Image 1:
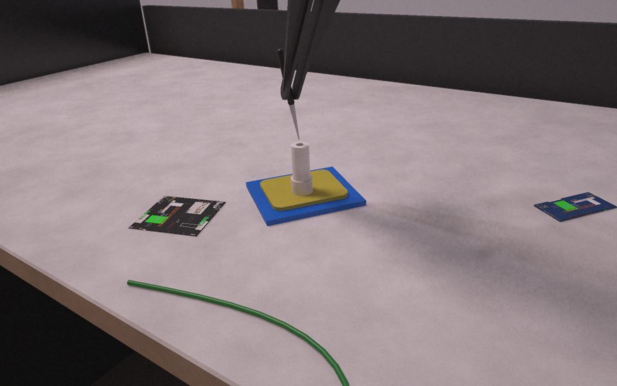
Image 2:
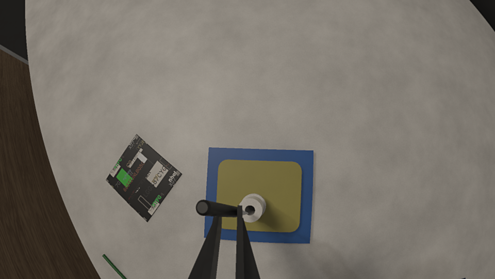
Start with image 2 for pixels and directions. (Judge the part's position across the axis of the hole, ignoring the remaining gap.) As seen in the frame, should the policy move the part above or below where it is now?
Above
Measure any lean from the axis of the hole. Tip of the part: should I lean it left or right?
Left.
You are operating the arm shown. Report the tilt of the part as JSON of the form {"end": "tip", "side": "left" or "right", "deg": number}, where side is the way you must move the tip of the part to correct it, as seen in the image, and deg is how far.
{"end": "tip", "side": "left", "deg": 6.6}
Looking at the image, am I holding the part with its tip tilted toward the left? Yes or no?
No
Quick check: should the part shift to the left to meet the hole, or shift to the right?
It should shift to the right.
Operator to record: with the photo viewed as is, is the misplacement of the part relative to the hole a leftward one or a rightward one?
Leftward
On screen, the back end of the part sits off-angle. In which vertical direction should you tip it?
Down
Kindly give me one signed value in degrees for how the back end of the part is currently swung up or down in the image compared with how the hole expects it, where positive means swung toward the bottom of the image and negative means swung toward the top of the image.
-7.6°
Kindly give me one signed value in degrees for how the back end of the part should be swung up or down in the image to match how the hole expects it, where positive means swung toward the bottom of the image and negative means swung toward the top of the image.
+7.6°
